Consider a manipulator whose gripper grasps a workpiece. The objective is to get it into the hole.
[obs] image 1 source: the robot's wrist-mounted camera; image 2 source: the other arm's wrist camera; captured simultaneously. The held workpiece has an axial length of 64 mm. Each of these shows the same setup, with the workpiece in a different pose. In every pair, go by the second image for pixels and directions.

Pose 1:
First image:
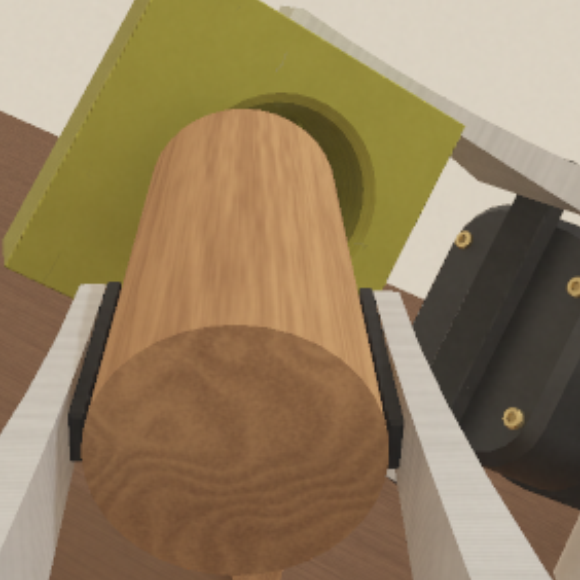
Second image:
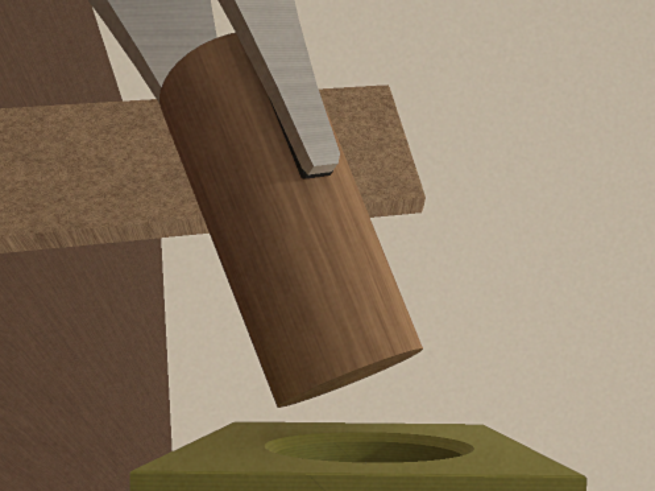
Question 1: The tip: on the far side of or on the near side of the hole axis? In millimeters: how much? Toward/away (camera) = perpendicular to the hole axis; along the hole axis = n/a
far side, 9.9 mm
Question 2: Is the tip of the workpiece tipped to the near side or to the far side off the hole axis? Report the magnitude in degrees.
near side, 6 degrees
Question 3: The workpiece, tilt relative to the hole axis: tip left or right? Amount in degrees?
right, 22 degrees

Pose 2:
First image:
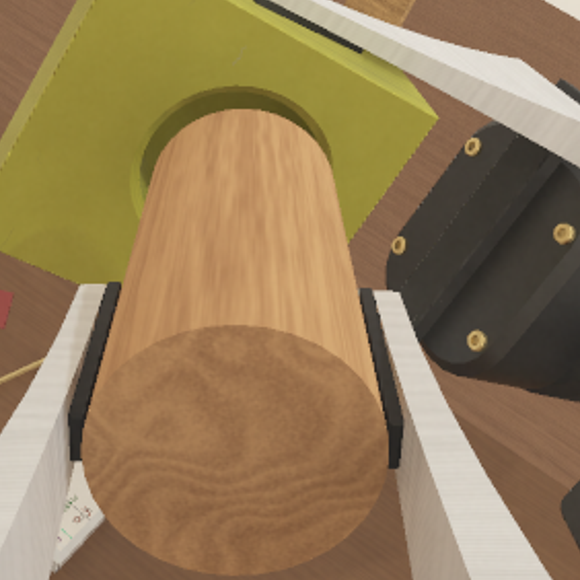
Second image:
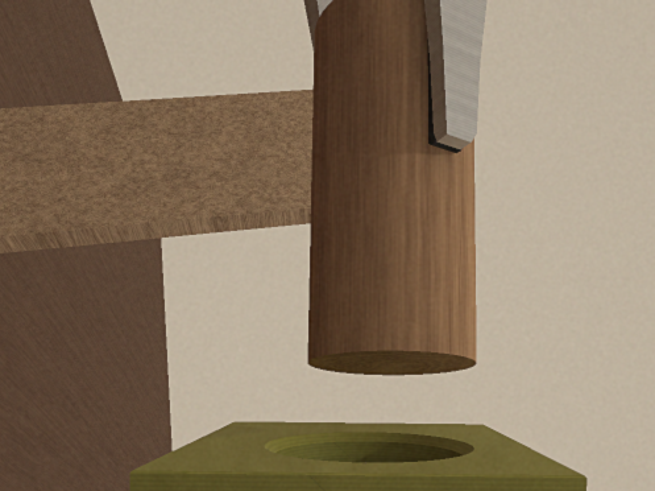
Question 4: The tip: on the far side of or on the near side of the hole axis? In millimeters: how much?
far side, 2.5 mm
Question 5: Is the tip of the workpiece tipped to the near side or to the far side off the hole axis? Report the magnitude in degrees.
near side, 9 degrees
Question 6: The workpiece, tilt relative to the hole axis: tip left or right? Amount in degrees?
0 degrees

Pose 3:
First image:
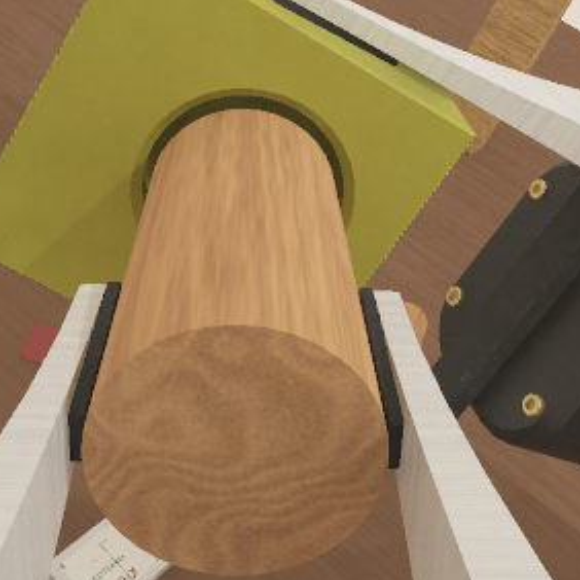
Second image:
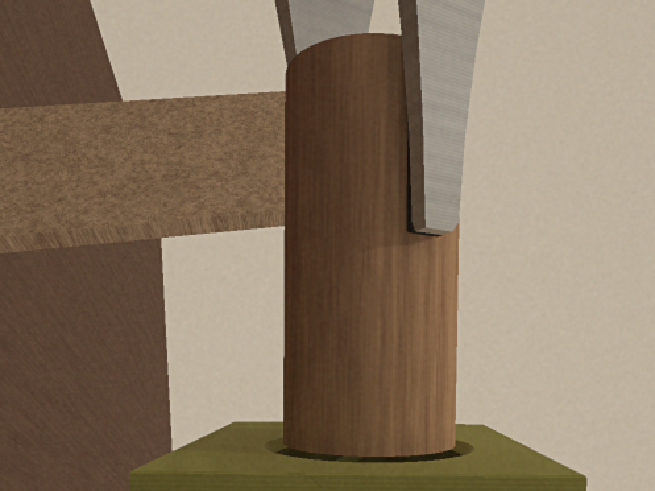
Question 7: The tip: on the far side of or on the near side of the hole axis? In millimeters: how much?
0.0 mm
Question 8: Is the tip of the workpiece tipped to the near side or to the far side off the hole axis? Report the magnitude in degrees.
0 degrees
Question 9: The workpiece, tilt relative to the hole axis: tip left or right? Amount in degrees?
0 degrees
